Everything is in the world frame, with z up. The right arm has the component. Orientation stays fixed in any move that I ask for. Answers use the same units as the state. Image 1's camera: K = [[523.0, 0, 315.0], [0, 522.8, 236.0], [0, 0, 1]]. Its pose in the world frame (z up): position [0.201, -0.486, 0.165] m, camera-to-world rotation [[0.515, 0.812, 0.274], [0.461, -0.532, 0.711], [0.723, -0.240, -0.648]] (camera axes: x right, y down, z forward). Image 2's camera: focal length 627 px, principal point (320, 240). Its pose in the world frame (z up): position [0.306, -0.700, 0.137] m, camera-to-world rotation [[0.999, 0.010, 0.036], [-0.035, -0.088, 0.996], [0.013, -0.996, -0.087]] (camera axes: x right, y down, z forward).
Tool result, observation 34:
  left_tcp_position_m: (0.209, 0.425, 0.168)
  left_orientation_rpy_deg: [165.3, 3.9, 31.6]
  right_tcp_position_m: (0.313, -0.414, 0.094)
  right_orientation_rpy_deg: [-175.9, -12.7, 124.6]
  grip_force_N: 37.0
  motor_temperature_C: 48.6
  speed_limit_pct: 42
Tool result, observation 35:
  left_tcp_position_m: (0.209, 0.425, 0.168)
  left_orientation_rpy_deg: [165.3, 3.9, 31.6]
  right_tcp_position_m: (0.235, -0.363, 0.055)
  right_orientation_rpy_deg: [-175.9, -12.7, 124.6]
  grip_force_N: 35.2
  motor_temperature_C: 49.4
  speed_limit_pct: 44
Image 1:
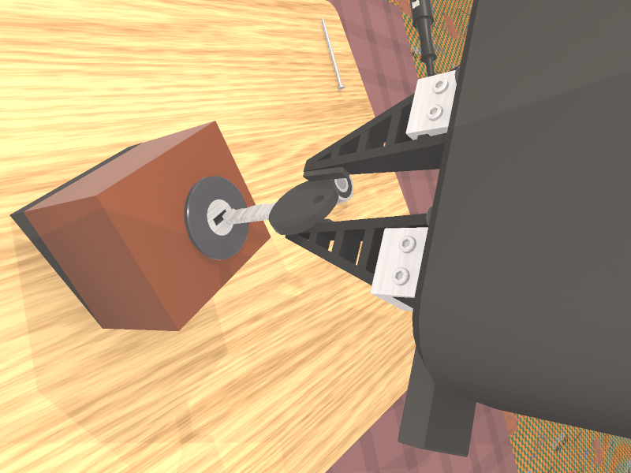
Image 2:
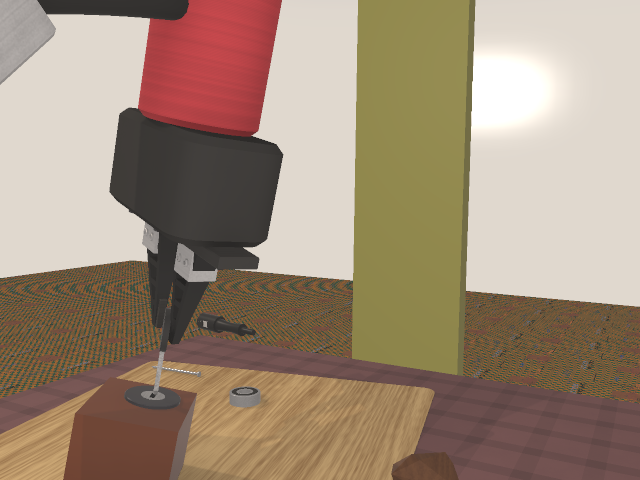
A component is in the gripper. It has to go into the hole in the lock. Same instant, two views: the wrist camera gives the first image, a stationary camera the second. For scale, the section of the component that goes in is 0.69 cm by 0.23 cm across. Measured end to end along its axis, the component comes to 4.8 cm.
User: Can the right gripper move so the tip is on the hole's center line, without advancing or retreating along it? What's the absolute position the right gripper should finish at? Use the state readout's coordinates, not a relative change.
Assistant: (0.234, -0.365, 0.055)

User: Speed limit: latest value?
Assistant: 44%
